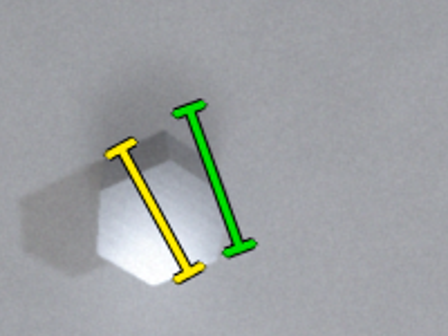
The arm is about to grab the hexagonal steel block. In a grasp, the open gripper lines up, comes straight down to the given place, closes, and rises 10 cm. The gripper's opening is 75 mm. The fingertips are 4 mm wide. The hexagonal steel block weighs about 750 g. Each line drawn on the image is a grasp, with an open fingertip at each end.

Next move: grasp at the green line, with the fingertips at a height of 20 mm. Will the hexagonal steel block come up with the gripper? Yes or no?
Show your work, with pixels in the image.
Open fingertips: (189, 109) and (239, 248)
Way in: clear.
The fingers overlap it by 15 mm from their tips.
They meet a corner or a slope.
That's too steep for friction to hold.
Answer: No
